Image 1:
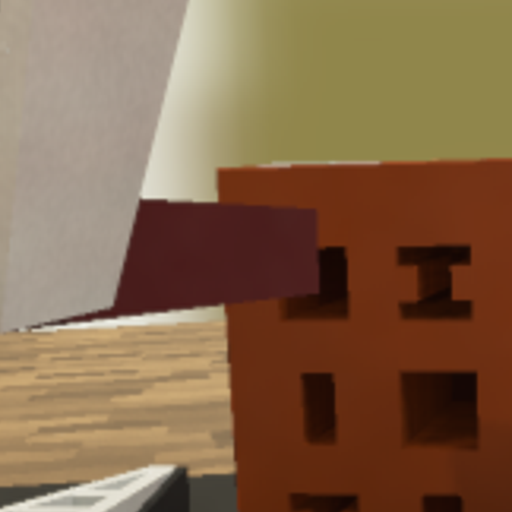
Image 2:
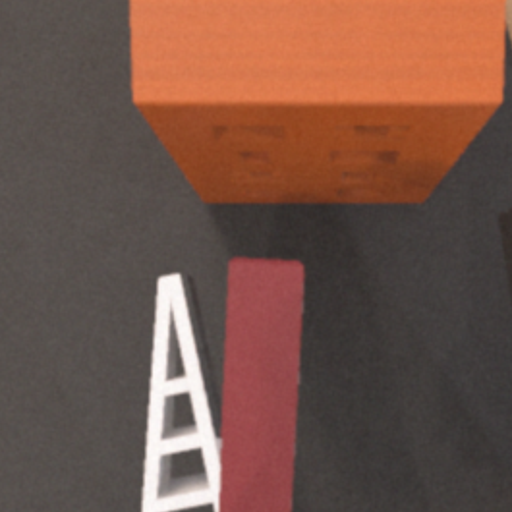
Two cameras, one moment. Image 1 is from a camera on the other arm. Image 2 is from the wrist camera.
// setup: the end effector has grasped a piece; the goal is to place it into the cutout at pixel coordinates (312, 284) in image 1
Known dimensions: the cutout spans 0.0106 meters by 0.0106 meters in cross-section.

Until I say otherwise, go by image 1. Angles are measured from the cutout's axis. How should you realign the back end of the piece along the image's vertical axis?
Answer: Tilt it down
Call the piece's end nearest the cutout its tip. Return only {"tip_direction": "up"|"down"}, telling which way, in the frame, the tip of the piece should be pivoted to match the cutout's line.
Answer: {"tip_direction": "up"}
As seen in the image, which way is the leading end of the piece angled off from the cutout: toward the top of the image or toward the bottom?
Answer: bottom
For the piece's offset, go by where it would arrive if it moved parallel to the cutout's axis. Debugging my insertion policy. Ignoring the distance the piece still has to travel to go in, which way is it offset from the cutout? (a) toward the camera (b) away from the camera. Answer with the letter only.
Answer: a
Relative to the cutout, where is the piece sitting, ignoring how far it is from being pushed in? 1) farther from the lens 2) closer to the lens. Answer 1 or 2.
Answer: 2
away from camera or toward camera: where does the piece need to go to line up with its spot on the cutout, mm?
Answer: away from camera, 4 mm
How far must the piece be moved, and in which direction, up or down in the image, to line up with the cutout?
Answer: 5 mm down
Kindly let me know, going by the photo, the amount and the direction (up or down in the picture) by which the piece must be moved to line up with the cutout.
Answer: Down, 5 mm
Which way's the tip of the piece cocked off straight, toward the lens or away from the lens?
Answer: Toward
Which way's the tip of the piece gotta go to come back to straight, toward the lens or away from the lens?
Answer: Away
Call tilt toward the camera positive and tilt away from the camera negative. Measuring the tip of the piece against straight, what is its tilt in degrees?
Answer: +2.4°
